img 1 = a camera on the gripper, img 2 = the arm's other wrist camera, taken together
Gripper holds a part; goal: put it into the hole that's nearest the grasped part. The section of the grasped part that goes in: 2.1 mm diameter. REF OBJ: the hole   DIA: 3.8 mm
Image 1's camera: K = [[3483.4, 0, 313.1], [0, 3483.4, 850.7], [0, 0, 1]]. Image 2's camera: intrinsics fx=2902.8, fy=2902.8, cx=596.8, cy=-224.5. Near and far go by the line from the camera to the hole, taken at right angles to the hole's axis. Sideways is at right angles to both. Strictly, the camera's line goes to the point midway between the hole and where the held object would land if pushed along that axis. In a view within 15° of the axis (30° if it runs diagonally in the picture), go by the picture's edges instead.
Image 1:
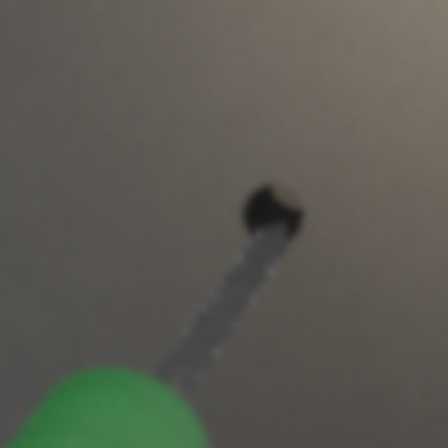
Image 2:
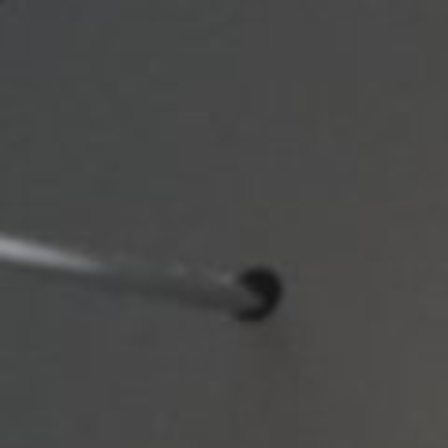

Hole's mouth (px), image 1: (272, 215)
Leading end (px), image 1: (284, 224)
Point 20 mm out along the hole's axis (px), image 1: (244, 254)
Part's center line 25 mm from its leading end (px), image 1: (164, 393)
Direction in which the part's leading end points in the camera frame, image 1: [0.26, -0.52, 0.81]
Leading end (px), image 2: (261, 303)
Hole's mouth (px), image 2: (255, 295)
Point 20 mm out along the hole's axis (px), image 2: (121, 163)
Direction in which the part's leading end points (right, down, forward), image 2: [0.51, 0.27, 0.82]
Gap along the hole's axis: 0.2 mm
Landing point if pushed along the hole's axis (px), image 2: (262, 304)
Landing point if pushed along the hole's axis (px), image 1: (284, 224)
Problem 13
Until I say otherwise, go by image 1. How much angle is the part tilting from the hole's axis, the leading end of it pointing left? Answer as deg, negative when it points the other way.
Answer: -11
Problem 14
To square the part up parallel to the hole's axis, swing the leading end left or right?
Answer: Left
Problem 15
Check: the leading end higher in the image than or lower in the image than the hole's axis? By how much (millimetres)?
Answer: Lower, 0.5 mm
